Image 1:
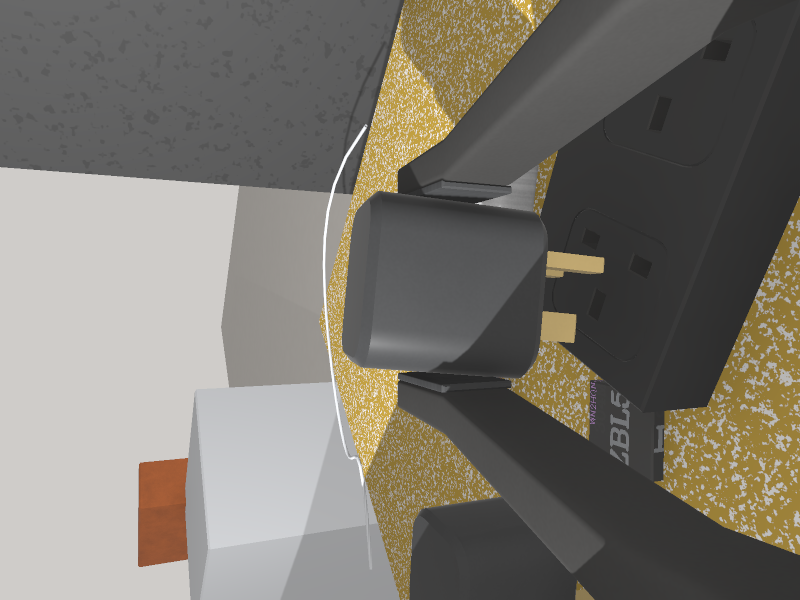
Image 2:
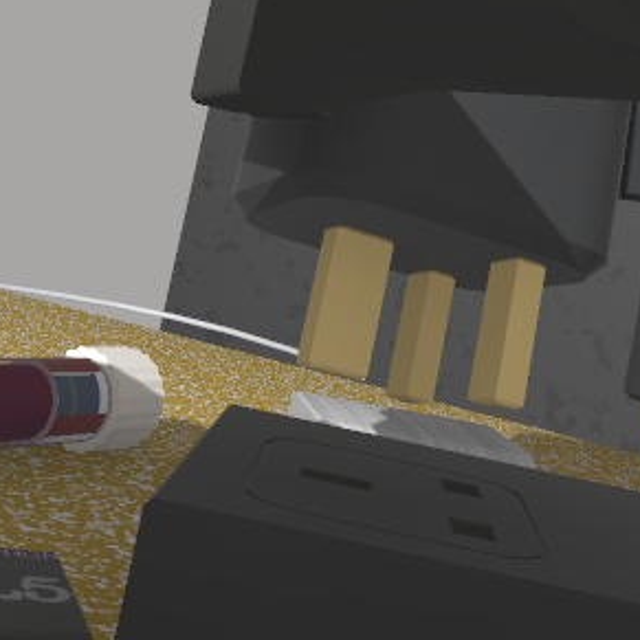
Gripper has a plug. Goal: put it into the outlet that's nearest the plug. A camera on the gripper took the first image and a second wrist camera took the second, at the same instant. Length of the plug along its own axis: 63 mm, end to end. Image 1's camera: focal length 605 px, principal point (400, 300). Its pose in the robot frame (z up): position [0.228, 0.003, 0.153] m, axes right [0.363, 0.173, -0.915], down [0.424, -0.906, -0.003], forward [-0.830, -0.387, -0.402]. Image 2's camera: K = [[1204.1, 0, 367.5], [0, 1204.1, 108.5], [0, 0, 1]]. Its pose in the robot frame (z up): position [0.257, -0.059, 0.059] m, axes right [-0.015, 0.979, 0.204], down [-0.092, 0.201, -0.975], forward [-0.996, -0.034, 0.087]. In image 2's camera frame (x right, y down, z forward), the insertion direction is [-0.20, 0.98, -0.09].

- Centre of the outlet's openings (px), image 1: (603, 281)
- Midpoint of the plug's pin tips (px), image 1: (575, 302)
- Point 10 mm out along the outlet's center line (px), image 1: (576, 281)
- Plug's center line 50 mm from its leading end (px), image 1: (403, 284)
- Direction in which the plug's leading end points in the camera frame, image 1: [0.97, 0.09, 0.21]
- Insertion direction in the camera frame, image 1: [0.92, 0.00, 0.40]
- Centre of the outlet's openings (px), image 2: (393, 491)
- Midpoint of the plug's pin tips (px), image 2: (383, 386)
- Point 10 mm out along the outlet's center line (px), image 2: (409, 413)
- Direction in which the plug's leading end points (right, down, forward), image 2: [-0.20, 0.93, -0.30]
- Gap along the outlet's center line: 1.3 cm
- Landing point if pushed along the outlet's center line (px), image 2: (362, 494)
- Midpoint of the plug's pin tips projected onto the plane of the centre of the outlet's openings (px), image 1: (611, 302)

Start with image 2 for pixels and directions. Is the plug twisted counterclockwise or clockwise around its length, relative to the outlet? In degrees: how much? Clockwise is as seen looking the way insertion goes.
Counterclockwise, 25 degrees

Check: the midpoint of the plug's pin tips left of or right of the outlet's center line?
Left

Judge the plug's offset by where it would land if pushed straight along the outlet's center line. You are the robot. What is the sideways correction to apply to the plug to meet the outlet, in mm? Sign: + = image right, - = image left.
+4 mm

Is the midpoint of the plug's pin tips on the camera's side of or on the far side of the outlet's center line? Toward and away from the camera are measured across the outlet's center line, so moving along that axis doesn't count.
Camera's side

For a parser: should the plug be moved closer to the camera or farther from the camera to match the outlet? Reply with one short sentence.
It should be moved farther from the camera.

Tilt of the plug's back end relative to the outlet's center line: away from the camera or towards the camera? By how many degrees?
Away, 12 degrees

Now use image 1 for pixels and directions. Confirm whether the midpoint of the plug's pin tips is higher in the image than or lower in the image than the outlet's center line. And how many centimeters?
Lower, 0.6 cm

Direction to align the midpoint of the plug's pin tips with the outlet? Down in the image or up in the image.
Up
